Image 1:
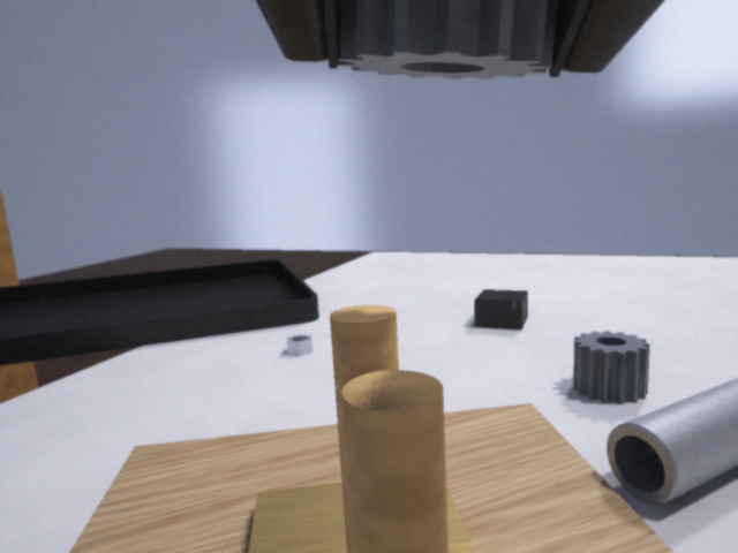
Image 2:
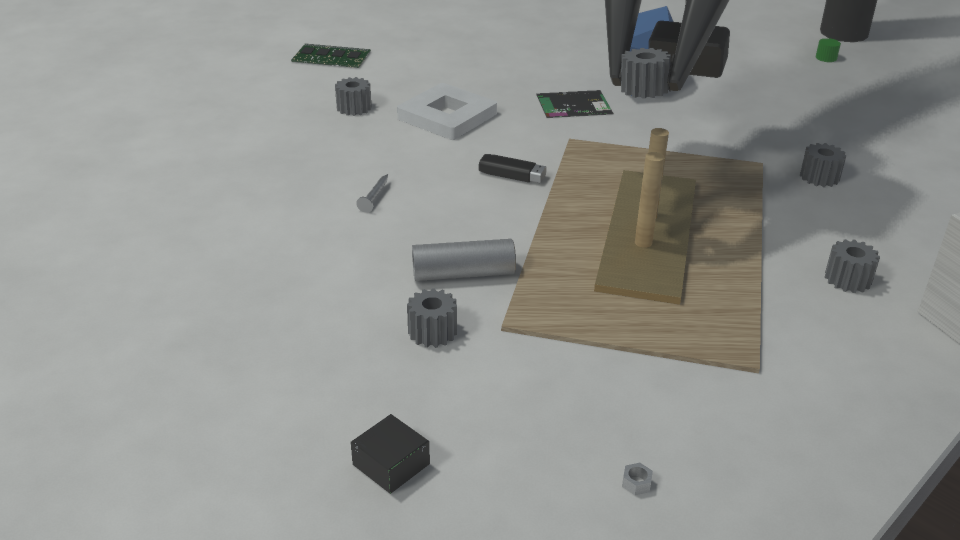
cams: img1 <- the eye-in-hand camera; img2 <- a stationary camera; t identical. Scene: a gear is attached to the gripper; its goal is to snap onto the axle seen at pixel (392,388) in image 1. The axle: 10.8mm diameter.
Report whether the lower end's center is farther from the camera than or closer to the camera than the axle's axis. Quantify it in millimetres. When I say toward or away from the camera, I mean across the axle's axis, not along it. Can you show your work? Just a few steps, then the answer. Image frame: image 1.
Image 1: lower end at (441, 67), axle at (392, 388)
Image 2: lower end at (644, 89), axle at (659, 132)
Let g be the gap along the axis, d the offset away from image 1's camera, and s the offset to the right in image 1
s ≈ 7.2 mm
In image 1 it looks 40.6 mm out along the axis: 0.92 g + 0.39 d - 0.03 s = 40.6
In image 2 it looks 22.9 mm out along the axis: 0.89 g - 0.44 d + 0.1 s = 22.9
Solving: g = 35.4 mm, d = 21.2 mm
Answer: 21.2 mm farther
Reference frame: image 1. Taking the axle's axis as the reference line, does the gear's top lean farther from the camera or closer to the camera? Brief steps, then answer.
If it were straight, the gear would be seen about 99° from end-on
It's seen about 97° from end-on
Its top leans 99 - 97 = 2° closer to the camera, so its lower end points farther from the camera
Answer: closer
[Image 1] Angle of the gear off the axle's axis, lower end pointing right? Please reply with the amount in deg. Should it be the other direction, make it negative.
-5
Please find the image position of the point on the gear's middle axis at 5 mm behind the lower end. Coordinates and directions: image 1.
(444, 26)
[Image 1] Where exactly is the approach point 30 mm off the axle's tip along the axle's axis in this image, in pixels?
(377, 95)
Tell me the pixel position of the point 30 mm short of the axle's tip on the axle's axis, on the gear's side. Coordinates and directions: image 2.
(666, 86)
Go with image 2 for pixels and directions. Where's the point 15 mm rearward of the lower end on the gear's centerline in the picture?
(645, 64)
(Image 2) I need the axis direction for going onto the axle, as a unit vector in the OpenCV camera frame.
[-0.01, 0.81, 0.58]
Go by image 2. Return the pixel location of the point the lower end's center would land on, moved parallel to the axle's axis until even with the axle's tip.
(638, 144)
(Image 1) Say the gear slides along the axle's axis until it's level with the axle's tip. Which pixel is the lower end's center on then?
(449, 328)
